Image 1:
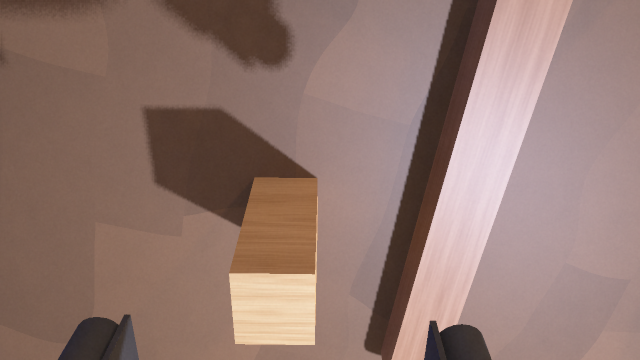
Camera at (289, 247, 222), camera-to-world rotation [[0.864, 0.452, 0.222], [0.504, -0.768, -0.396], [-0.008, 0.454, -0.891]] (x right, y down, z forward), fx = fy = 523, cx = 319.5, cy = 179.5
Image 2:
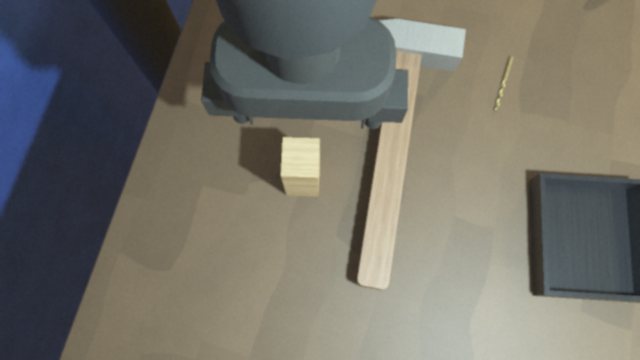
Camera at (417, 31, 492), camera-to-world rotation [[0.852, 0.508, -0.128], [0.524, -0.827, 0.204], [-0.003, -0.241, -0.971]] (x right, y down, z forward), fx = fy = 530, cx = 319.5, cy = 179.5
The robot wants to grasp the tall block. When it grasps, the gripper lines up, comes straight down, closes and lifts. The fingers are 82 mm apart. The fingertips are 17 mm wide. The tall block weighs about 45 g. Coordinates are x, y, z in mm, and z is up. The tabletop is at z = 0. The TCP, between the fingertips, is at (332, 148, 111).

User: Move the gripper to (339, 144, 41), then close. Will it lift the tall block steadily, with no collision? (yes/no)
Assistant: yes

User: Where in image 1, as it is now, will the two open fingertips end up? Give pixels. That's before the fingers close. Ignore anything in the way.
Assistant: (203, 224) and (403, 228)

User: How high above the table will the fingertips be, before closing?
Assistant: 41 mm
